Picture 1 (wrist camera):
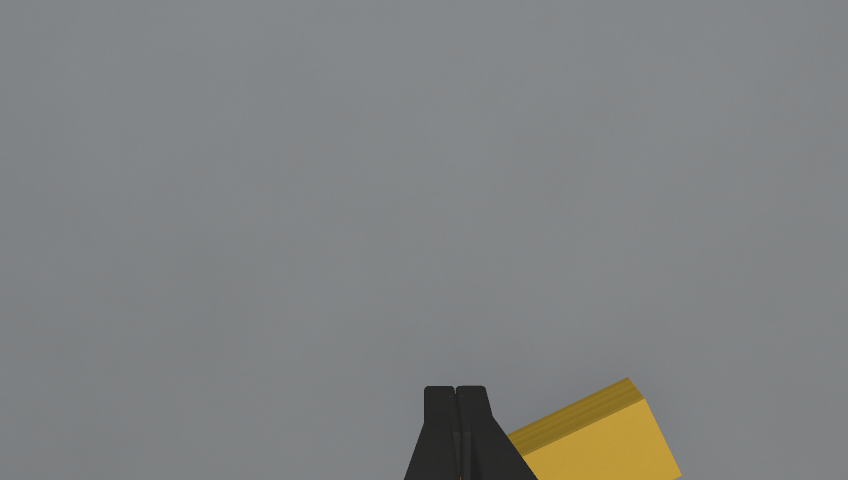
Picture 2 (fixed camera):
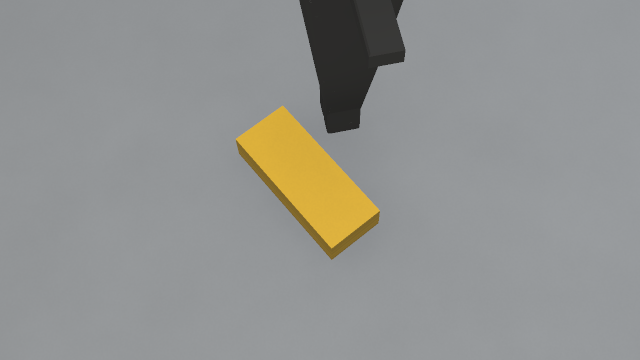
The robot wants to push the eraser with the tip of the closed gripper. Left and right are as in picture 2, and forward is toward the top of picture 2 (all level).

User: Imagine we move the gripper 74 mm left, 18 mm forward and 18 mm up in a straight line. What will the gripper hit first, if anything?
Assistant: The eraser
